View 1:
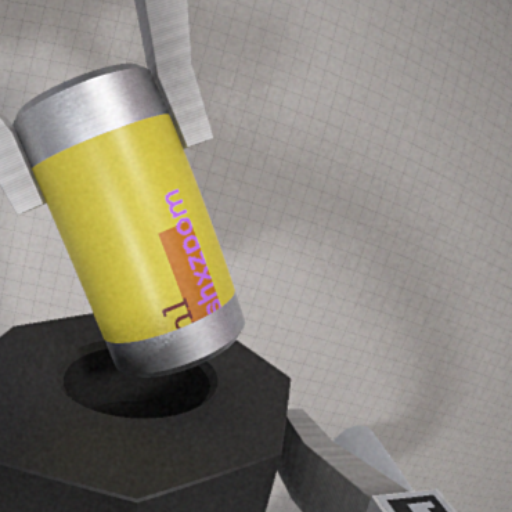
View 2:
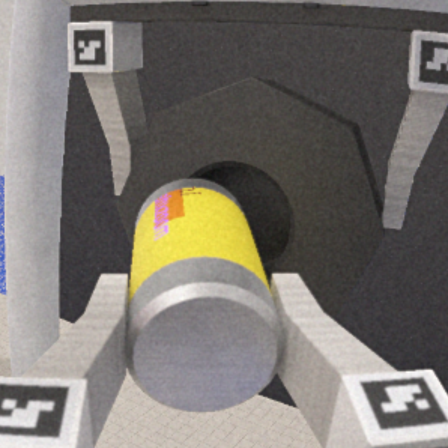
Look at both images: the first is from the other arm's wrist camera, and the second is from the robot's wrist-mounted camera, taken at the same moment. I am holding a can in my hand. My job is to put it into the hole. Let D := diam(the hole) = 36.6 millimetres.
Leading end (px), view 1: [182, 347]
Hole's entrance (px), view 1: [137, 373]
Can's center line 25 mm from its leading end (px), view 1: [145, 252]
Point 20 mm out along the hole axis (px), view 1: [141, 297]
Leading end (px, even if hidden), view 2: [190, 228]
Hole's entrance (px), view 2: [230, 225]
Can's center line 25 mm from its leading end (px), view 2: [195, 266]
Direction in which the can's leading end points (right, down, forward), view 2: [-0.01, -0.39, 0.92]
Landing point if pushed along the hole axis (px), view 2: [197, 224]
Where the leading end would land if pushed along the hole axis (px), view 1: [179, 371]
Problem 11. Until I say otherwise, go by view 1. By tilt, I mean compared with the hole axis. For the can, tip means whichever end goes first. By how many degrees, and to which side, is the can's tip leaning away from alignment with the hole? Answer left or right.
24 degrees, right
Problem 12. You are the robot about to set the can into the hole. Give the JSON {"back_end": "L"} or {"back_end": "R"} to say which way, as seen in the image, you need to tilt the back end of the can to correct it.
{"back_end": "R"}
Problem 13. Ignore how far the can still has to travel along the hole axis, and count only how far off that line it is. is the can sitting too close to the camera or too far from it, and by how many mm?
too far from the camera, 3 mm
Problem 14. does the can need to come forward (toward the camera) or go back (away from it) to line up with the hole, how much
forward, 3 mm
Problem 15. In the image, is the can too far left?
No
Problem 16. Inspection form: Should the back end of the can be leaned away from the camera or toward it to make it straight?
The back end should be leaned 7° toward the camera.
